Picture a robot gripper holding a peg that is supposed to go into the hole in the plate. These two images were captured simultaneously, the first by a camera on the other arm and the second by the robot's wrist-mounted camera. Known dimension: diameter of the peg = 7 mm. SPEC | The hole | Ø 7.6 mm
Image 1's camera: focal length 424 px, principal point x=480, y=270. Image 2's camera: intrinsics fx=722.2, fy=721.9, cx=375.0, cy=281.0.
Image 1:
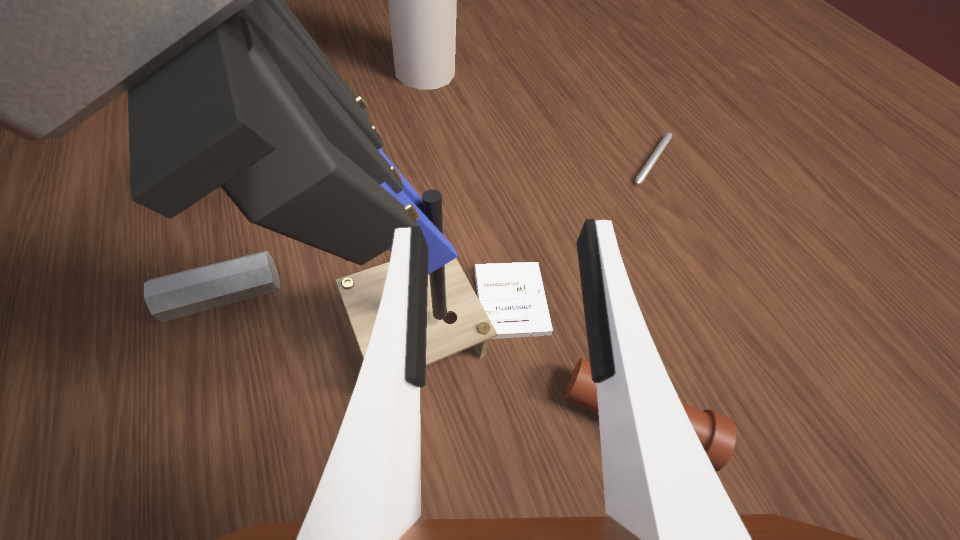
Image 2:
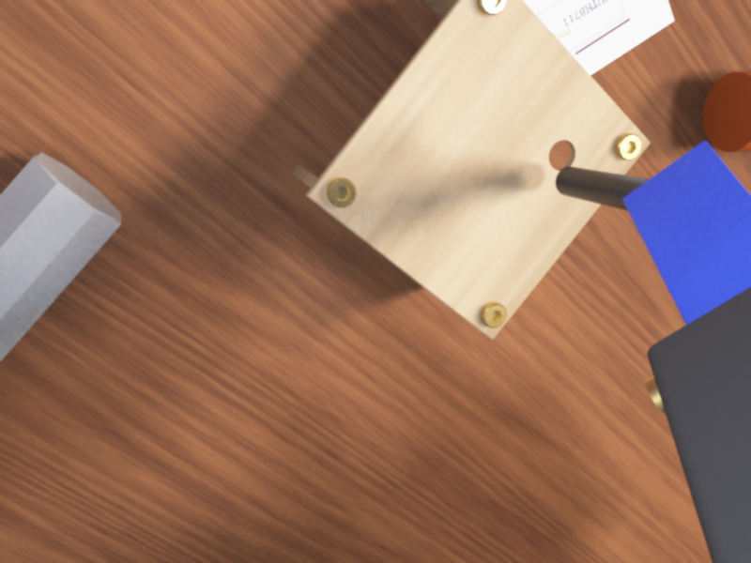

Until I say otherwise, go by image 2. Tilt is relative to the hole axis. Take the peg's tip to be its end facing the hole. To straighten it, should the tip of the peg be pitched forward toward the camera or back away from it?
The tip should be pitched forward toward the camera.
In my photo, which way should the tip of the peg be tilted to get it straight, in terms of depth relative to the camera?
Toward the camera
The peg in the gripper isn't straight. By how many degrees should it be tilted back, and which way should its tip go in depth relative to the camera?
6°, tip toward the camera
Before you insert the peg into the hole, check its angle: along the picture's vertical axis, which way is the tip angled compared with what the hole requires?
Down
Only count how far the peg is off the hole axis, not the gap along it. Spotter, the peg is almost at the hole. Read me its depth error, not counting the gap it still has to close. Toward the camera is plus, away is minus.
+2 mm
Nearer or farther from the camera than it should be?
nearer
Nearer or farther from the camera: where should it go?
farther
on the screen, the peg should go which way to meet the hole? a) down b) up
b
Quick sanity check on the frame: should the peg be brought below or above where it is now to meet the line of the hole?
Above
